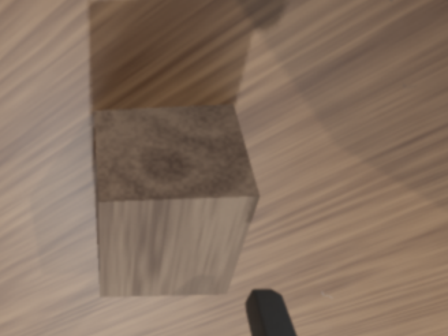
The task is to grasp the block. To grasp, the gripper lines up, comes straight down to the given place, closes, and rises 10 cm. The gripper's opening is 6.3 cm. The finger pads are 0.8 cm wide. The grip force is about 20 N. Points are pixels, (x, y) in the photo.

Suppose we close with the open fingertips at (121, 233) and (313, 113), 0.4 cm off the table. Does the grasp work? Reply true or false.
false
